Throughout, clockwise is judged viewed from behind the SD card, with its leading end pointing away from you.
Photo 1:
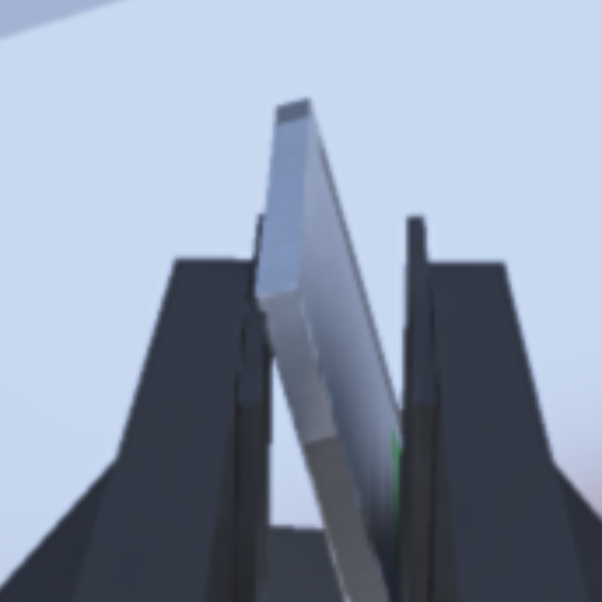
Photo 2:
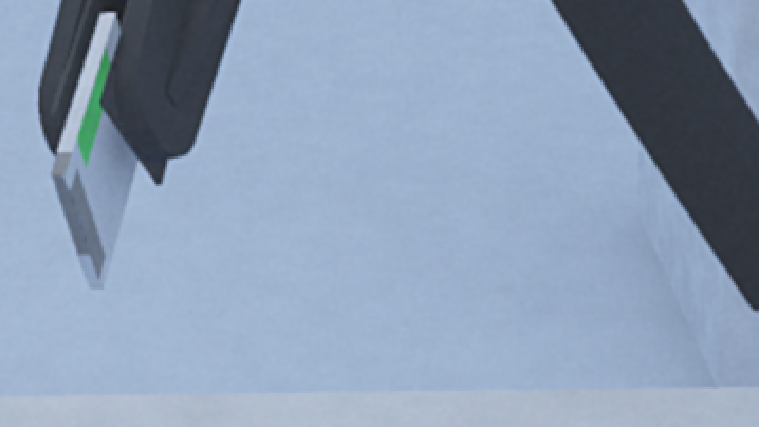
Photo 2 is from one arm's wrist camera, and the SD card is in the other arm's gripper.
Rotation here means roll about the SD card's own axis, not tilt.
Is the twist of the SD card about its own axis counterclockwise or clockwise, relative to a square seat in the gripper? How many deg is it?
17° counterclockwise

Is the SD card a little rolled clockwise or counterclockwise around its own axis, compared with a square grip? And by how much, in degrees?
17° counterclockwise
